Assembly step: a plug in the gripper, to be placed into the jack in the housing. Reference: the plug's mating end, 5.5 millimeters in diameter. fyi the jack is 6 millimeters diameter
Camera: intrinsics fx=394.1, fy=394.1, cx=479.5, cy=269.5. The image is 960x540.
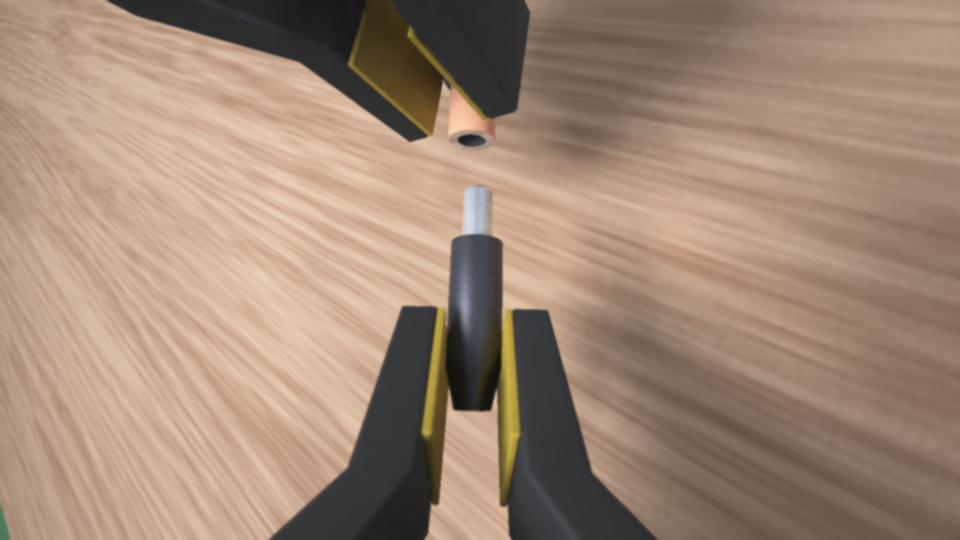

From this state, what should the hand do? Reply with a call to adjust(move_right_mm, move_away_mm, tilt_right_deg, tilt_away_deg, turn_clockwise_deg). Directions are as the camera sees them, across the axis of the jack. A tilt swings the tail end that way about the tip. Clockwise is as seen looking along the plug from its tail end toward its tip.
adjust(-1.8, 4.1, -1, 10, 0)
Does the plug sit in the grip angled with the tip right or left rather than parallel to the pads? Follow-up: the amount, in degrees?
0°
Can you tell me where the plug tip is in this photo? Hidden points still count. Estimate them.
(478, 190)
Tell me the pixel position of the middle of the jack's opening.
(471, 140)
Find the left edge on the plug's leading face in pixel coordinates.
(468, 189)
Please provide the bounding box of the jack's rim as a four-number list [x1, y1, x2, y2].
[457, 134, 486, 146]
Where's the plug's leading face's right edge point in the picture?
(488, 190)
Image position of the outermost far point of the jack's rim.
(471, 146)
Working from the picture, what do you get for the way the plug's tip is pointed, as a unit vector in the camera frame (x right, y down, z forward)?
[0.02, -0.95, 0.30]
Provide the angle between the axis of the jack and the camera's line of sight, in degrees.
65°
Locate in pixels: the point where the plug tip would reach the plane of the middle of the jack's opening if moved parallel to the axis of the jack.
(481, 131)
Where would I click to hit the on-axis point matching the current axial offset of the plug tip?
(469, 196)
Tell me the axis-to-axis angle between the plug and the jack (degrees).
10°
